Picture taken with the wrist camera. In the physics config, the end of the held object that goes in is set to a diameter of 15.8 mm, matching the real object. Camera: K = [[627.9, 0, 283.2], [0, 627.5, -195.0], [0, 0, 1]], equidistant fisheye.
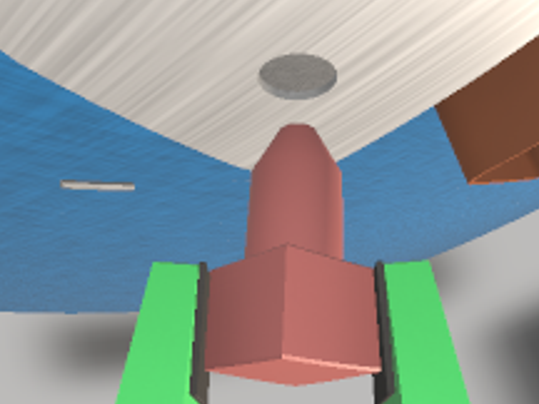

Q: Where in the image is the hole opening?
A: (297, 78)
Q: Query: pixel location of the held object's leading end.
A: (297, 132)
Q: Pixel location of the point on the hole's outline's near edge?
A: (297, 53)
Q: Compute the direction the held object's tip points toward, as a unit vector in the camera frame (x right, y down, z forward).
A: [0.04, -0.47, 0.88]
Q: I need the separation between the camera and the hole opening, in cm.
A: 13.1 cm
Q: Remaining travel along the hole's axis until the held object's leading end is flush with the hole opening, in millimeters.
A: 15 mm
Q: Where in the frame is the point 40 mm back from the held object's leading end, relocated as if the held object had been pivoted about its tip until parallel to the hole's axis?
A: (301, 339)
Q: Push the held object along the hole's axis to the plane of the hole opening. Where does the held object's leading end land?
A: (296, 71)
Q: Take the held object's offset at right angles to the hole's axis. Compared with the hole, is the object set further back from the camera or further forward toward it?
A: Further forward
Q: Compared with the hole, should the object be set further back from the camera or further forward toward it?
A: Further back
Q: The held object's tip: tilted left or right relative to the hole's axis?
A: Right
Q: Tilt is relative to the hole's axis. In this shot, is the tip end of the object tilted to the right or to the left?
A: It's tilted to the right.
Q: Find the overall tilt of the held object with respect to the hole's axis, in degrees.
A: 2°
